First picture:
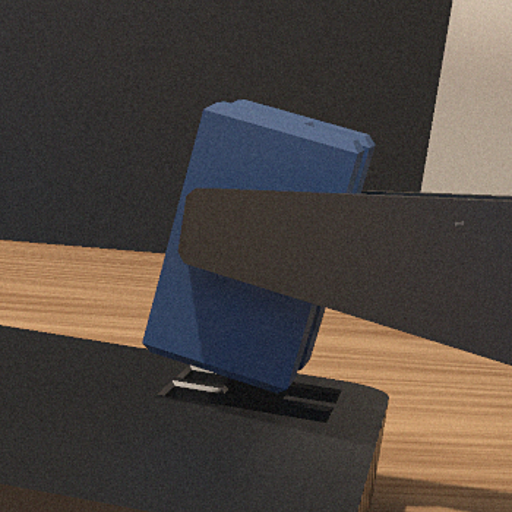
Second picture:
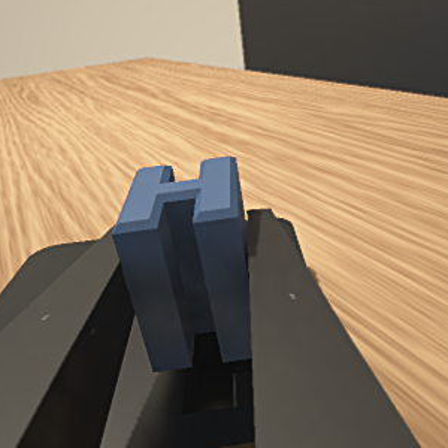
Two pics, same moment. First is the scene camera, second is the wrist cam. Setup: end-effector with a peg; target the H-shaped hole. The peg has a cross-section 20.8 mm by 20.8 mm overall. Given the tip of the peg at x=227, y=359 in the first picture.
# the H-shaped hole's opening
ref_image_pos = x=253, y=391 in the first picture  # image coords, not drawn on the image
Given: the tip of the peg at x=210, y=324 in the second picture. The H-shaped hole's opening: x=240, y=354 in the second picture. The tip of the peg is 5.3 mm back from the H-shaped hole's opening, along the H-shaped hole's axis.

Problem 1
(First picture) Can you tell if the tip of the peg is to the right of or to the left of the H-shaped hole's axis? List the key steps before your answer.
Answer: Leading end at x=227, y=359, H-shaped hole at x=253, y=391
Gap along the axis ≈ 5.3 mm
Pushed straight in, it lands at x=222, y=395
Its miss has a component of 30.7 px left
Scale that way ≈ 6.9 px/mm
Offset = 30.7 / 6.9 = 4.4 mm
Answer: left

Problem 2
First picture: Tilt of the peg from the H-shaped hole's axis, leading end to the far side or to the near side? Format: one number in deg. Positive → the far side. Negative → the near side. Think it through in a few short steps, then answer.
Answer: If it were straight, the peg would be seen about 79° from end-on
It's seen about 76° from end-on
Its top leans 79 - 76 = 3° to the near side, so its leading end points to the far side
Answer: 3

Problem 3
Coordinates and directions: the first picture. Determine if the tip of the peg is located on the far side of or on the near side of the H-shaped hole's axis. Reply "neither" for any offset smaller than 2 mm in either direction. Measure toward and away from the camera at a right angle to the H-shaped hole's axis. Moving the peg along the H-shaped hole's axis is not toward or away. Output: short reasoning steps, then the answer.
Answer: The first picture: leading end at x=227, y=359, H-shaped hole at x=253, y=391
The second picture: leading end at x=210, y=324, H-shaped hole at x=240, y=354
Let g be the gap along the axis, d the offset away from the first picture's camera, and s the offset to the right in the first picture
s ≈ -4.4 mm
In the first picture it looks 4.1 mm out along the axis: 0.98 g + 0.21 d = 4.1
In the second picture it looks -5.6 mm across the axis (right is positive): 1.0 d + 0.08 s = -5.6
Solving: g = 5.3 mm, d = -5.2 mm
Answer: near side

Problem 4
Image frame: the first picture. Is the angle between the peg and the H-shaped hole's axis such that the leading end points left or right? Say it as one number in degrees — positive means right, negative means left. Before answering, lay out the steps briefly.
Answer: Leading end at x=227, y=359
30 mm back along its center line: x=285, y=153
If it were straight, that would be at x=256, y=146
The difference has a component of 30.0 px right
At about 7.34 px/mm, that's 30.0 / 7.34 = 4.1 mm
Its top leans asin(4.1 / 30) = 8° that way, so its leading end points left
Answer: -8
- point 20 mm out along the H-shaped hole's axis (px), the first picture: x=273, y=257
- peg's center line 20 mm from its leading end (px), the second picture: x=194, y=249
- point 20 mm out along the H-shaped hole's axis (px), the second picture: x=230, y=270
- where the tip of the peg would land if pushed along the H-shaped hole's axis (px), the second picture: x=213, y=345

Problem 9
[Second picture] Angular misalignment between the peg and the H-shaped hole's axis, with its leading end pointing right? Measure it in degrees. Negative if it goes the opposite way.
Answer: 3

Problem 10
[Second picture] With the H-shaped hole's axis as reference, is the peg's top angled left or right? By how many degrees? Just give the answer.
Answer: 3° left
